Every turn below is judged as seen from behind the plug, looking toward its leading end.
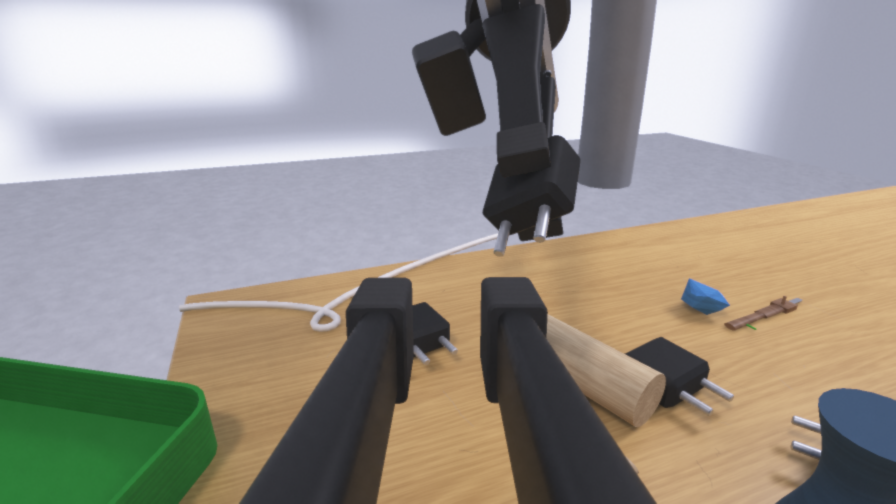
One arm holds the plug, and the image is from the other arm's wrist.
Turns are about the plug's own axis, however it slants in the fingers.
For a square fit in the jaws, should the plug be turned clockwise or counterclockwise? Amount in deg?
counterclockwise, 25.4°

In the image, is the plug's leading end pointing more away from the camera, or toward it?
toward
